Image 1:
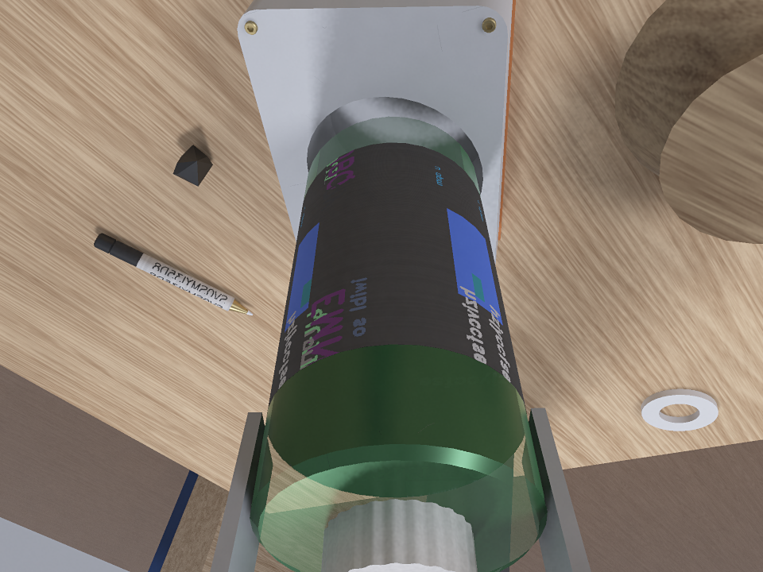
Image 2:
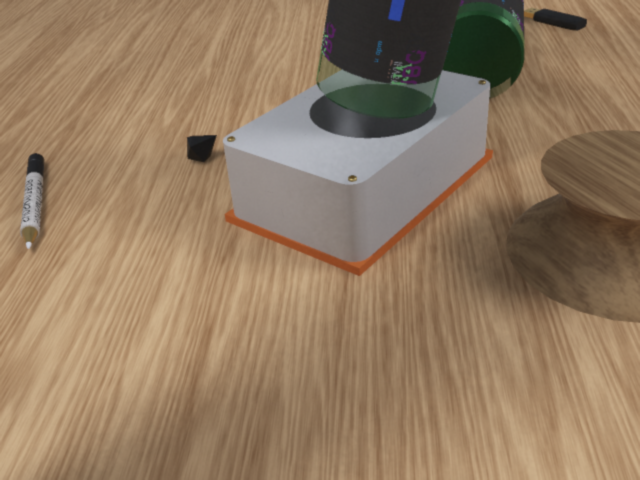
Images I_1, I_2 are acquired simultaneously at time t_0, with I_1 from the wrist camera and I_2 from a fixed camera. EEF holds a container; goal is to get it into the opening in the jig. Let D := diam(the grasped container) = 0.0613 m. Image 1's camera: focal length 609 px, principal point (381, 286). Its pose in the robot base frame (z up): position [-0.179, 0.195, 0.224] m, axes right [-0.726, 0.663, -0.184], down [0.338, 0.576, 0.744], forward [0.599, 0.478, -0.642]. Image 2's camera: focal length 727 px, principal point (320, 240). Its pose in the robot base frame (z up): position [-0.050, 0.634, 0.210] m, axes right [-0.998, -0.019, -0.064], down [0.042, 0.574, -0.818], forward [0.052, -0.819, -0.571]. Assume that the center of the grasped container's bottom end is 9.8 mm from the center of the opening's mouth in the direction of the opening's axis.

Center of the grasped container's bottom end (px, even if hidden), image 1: (391, 192)
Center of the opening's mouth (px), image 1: (393, 176)
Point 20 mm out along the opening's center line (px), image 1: (383, 212)
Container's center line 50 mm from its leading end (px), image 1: (393, 285)
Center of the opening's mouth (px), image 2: (372, 109)
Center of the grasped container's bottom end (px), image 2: (374, 91)
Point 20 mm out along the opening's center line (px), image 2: (371, 72)
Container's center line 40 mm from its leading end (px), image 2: (390, 16)
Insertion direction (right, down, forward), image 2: [0.06, 0.82, 0.57]
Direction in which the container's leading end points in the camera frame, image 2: [-0.15, 0.79, 0.59]
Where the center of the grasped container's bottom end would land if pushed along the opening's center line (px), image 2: (374, 109)
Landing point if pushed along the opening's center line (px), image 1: (396, 175)

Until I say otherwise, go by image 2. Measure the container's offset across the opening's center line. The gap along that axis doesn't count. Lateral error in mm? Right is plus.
1.2 mm

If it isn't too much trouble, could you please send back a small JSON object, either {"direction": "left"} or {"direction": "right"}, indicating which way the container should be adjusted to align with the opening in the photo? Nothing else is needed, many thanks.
{"direction": "left"}

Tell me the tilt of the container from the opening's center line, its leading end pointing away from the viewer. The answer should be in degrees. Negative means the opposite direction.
1

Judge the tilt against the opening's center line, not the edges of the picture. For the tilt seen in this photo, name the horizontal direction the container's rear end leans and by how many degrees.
Right, 13°

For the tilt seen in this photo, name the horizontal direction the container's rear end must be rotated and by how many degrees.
Left, 13°

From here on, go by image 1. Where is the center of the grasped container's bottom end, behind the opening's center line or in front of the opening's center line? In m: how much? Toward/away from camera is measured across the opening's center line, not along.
In front, 0.0007 m

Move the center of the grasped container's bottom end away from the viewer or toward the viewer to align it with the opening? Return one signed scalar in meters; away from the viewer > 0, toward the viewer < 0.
0.0007
